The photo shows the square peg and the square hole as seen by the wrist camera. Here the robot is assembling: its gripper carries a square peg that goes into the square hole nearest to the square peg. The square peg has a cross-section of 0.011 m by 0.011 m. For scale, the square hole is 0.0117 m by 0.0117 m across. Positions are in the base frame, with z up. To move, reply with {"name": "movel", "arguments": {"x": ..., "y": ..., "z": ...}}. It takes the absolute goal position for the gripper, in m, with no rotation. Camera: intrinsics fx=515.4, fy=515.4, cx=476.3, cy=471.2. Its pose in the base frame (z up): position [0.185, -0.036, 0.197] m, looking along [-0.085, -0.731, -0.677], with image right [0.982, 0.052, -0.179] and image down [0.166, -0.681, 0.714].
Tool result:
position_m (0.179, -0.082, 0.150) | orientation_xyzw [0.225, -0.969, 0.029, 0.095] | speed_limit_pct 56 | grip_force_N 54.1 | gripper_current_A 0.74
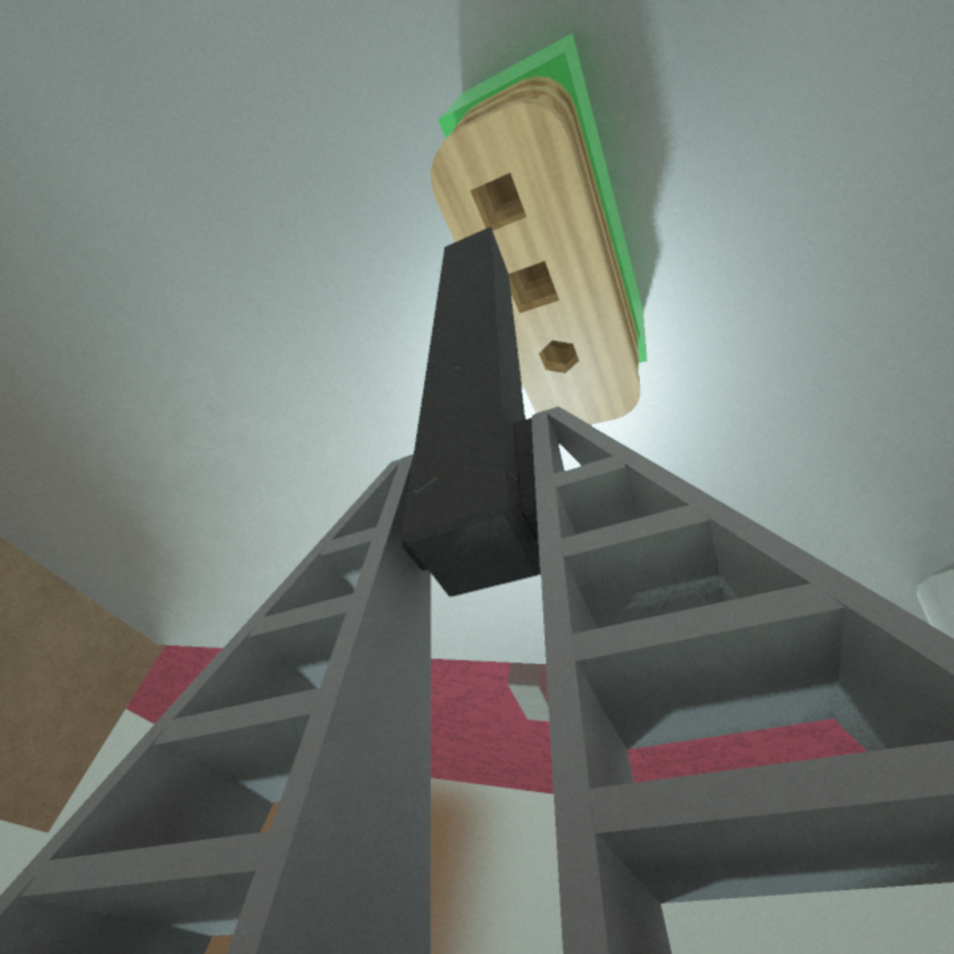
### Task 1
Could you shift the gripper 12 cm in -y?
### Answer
{"name": "movel", "arguments": {"x": 0.179, "y": -0.202, "z": 0.150}}
